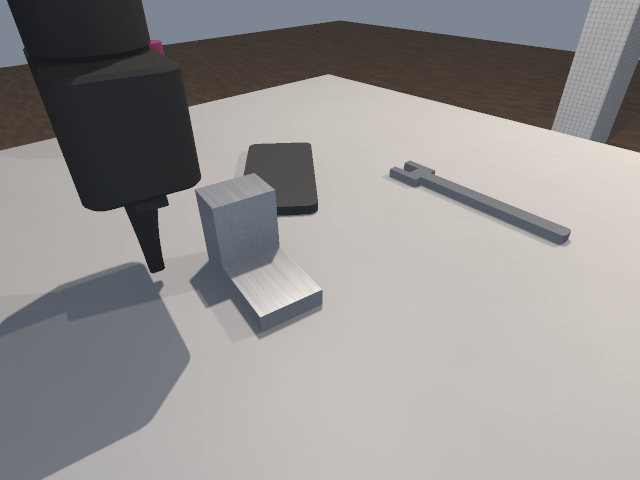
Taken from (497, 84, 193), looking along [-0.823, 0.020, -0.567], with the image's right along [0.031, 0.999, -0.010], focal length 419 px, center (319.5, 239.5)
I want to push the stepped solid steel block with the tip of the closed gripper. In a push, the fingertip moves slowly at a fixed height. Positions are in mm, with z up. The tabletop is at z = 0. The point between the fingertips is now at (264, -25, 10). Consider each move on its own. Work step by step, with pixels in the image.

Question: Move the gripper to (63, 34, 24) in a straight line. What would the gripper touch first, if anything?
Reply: Path of the gripper's tip: (157, 269) to (263, 141)
Height above the table: 10 mm to 24 mm
Nothing is in the way.
Answer: Nothing

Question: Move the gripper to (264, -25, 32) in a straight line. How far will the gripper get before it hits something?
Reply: Path of the gripper's tip: (157, 269) to (149, 244)
Height above the table: 10 mm to 32 mm
Nothing is in the way.
Answer: All the way

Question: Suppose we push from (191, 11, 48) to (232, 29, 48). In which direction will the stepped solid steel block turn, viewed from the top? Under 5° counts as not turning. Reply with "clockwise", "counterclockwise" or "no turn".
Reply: Center of mass: (248, 242)
Path: (219, 174) to (234, 199)
The line of the push goes through the center of mass.
That leaves almost no lever to turn it.
Answer: no turn

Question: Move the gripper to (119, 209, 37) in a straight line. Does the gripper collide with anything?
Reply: Path of the gripper's tip: (157, 269) to (440, 146)
Height above the table: 10 mm to 37 mm
After 31 mm, a finger hits the stepped solid steel block at (200, 194).
Answer: Yes

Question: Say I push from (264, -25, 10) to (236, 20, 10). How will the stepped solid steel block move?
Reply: Center of mass: (248, 242)
Path: (157, 269) to (228, 244)
Looking along the push, its line passes 24 mm left of the center of mass.
Pushing on the left turns it clockwise.
Answer: It slides, and turns clockwise by about 15° (seen from above).
